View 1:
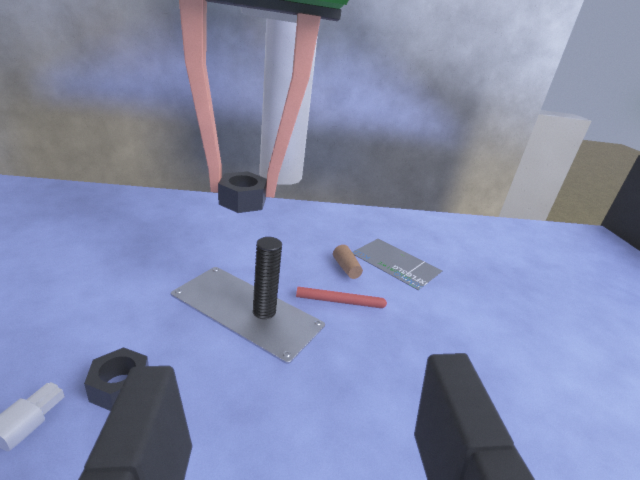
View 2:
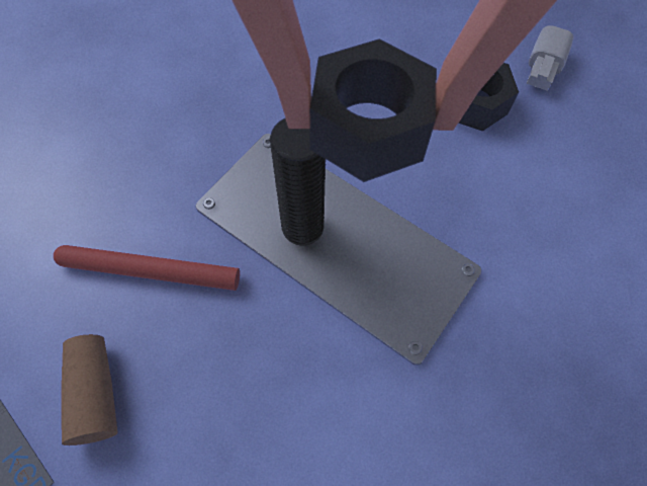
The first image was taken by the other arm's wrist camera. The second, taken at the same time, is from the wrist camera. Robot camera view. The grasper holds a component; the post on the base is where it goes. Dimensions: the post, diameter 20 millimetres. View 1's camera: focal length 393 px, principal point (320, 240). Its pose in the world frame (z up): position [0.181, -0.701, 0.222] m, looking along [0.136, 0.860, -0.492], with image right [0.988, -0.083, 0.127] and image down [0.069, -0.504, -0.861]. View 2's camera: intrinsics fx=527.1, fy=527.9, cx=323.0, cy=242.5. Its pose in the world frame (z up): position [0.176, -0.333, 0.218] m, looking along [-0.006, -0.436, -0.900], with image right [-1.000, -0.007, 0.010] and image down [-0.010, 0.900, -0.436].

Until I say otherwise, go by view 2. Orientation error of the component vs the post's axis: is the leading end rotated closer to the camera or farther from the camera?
Closer

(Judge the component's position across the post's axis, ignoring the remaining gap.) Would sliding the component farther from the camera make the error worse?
No

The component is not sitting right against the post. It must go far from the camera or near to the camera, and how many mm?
Far from the camera, by 15.4 mm.
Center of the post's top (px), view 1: (269, 242)
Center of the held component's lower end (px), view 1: (242, 202)
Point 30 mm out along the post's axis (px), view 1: (272, 206)
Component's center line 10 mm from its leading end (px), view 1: (243, 189)
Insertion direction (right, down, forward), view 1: [-0.13, 0.86, 0.49]
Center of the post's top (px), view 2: (297, 136)
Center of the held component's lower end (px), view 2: (368, 130)
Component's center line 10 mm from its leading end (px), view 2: (372, 106)
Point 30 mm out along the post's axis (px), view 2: (294, 72)
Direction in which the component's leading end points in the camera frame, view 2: [-0.02, 0.47, 0.88]
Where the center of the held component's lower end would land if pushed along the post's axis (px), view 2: (362, 176)
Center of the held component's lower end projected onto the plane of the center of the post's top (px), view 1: (241, 230)

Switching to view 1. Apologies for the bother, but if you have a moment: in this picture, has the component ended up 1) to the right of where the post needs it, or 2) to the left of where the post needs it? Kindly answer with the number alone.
2
